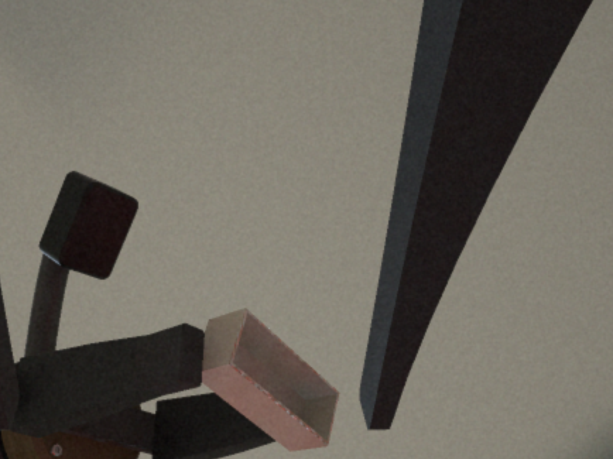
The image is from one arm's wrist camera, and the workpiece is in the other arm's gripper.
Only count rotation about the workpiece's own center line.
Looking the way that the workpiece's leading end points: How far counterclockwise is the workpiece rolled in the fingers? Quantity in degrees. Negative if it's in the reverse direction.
17
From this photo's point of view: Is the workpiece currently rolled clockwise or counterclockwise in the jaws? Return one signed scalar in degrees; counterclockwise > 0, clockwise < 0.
-17
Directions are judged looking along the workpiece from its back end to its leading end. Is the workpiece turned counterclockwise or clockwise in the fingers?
counterclockwise
